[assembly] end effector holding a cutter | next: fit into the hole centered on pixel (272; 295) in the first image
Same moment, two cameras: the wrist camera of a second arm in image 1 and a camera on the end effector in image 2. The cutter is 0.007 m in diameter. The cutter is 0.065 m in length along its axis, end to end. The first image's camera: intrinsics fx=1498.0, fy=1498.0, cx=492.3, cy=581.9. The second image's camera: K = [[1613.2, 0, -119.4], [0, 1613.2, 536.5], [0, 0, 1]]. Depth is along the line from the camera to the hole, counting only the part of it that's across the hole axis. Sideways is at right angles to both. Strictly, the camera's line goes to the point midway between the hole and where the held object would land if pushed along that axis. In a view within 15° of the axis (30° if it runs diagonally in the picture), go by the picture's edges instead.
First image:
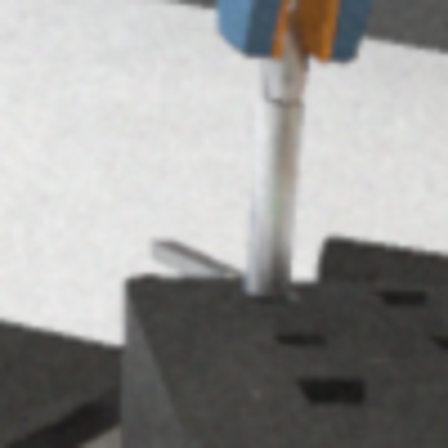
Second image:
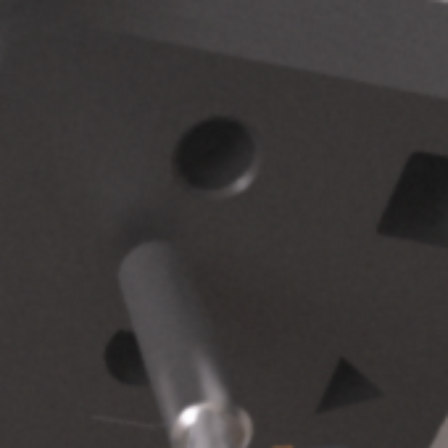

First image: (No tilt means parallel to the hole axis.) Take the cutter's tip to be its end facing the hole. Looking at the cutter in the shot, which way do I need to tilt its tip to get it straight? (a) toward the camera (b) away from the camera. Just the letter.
b
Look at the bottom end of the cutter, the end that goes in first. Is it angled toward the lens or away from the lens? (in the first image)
toward
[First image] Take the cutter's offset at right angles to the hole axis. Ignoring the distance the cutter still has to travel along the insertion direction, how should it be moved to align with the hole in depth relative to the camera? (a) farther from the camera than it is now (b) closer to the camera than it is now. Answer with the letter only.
a
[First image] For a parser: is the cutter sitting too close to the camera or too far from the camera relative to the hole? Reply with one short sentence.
It is too close to the camera.
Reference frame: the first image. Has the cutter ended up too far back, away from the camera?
No
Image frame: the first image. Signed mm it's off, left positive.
1.0 mm
